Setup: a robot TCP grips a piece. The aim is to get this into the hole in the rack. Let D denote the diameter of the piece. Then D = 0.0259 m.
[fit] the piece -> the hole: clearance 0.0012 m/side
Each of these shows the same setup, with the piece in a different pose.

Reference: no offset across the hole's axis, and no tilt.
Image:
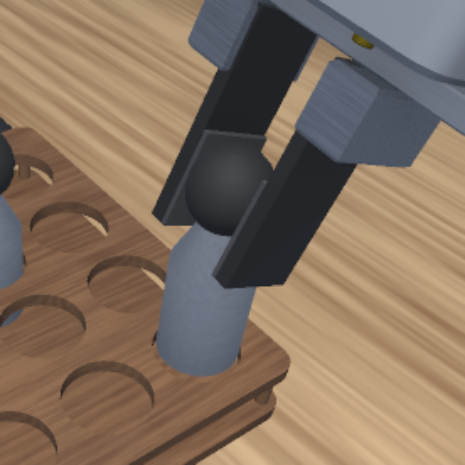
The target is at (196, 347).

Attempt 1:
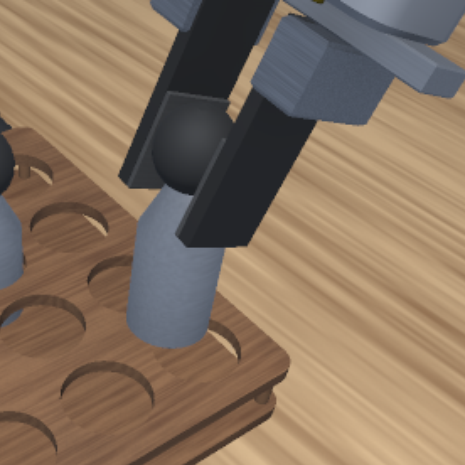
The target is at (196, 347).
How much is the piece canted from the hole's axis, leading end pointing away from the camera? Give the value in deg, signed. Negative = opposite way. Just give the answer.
-5
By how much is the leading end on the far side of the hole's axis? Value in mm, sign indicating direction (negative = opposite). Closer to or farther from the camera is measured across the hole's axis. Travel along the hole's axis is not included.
4.6
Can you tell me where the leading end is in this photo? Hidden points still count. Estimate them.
(166, 321)
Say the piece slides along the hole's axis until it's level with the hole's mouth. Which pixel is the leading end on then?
(165, 331)

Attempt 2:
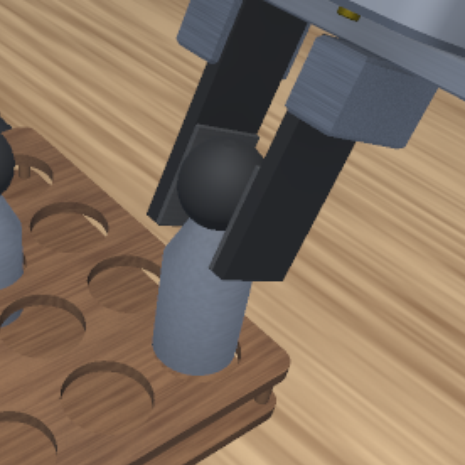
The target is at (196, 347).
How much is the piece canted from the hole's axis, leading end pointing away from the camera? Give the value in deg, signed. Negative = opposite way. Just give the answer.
-1
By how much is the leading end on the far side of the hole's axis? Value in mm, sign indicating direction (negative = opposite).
-1.9
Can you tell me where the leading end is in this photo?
(193, 345)
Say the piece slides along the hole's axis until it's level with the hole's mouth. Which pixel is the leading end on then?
(192, 351)

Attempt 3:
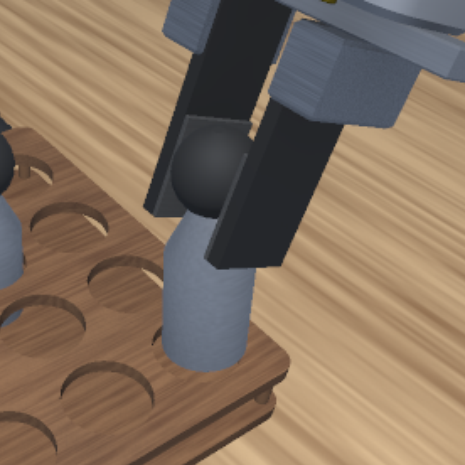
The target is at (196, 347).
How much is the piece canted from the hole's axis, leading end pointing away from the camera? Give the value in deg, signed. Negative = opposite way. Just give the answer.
-4
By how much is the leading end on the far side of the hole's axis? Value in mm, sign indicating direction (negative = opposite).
-1.9
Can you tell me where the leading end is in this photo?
(203, 343)
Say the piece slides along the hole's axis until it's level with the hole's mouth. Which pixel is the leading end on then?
(201, 353)

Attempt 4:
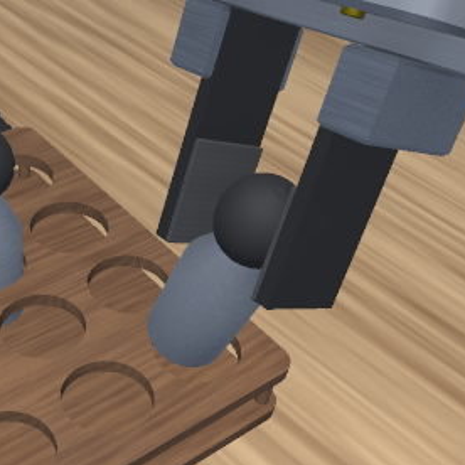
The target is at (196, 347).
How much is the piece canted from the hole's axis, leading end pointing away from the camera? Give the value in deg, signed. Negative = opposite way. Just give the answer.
13
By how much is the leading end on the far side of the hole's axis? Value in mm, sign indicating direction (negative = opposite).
2.7
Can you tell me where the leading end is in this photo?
(186, 330)
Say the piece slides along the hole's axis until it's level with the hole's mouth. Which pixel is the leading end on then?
(184, 339)

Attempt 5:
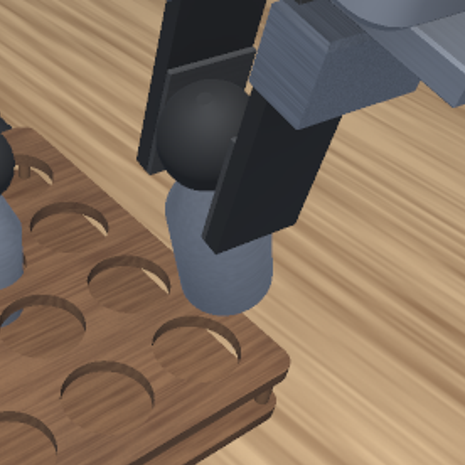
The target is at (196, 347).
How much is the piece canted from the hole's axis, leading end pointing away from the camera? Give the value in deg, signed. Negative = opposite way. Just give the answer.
19
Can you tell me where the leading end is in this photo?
(226, 276)
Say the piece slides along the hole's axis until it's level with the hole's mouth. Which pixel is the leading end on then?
(208, 349)

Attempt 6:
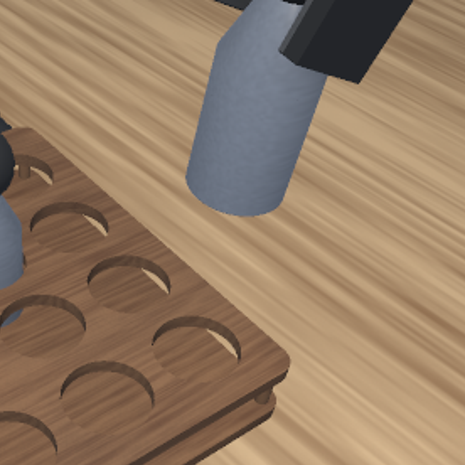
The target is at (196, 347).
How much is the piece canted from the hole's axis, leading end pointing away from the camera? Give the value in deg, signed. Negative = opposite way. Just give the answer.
-1
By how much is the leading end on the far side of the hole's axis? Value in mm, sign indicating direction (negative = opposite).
2.9
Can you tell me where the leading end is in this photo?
(234, 185)
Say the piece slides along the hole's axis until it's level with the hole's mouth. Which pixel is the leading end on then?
(200, 341)

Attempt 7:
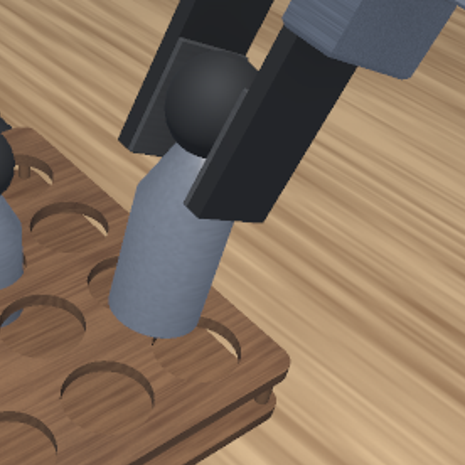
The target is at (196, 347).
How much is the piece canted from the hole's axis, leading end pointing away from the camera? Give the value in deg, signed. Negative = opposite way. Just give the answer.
-9
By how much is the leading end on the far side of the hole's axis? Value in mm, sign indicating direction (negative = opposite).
-13.9
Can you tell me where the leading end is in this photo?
(153, 309)
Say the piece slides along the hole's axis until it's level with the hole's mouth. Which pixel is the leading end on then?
(144, 372)
